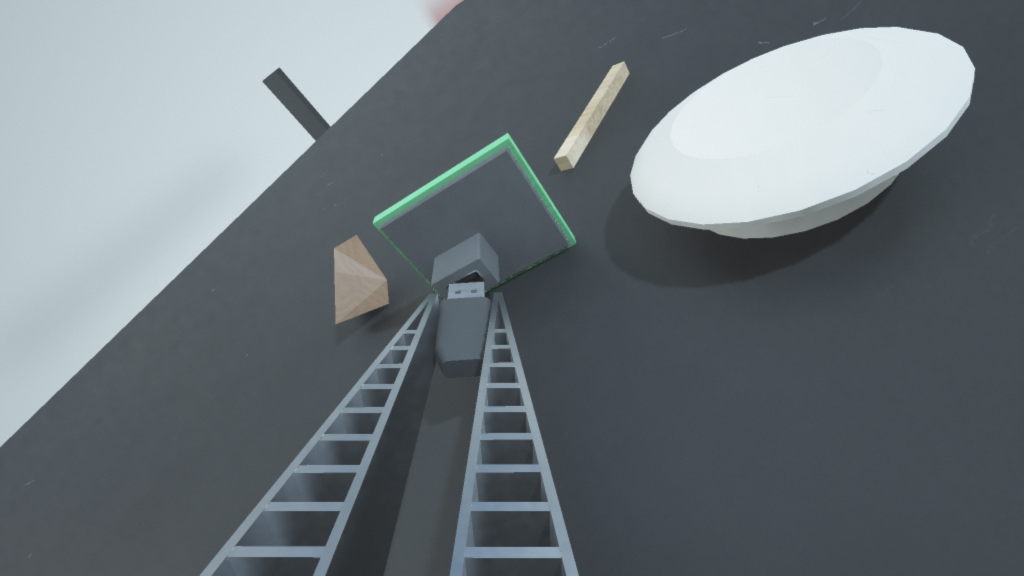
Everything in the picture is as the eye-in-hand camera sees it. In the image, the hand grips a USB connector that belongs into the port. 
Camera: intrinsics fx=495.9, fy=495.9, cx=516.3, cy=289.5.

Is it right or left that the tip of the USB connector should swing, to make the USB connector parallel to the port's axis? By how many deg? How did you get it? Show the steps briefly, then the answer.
Tip at (467, 287)
30 mm back along its center line: (464, 344)
If it were straight, that would be at (464, 348)
The difference has a component of 0.3 px left
At about 3.42 px/mm, that's 0.3 / 3.42 = 0.1 mm
Its back end leans asin(0.1 / 30) = 0° that way
So: 0 degrees
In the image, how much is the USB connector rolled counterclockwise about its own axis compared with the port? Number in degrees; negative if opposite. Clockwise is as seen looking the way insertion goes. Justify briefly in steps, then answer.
Across its tip, its midline runs from (449, 289) to (484, 286)
Matched to the port, that would run from (452, 296) to (481, 279)
So it's rolled about 30° clockwise
So: -30
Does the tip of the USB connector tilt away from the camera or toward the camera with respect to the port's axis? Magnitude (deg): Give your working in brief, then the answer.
If it were straight, the USB connector would be seen about 37° from end-on
It's seen about 34° from end-on
Its back end leans 37 - 34 = 3° toward the camera, so its tip points away from the camera
So: Away, 3 degrees
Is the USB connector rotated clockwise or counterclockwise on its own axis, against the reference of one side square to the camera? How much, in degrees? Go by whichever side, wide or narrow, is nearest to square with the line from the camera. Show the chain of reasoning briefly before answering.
Across its tip, its midline runs from (449, 289) to (484, 286)
Square to the camera, that would run from (449, 287) to (484, 288)
So it's rolled about 7° counterclockwise
So: Counterclockwise, 7 degrees
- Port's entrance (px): (465, 284)
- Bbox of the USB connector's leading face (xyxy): [448, 281, 485, 294]
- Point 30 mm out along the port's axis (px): (462, 343)
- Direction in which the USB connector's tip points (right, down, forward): [-0.06, -0.55, 0.83]
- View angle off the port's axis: 36 degrees
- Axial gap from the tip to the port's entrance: 3.0 mm
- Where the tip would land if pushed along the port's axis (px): (467, 282)
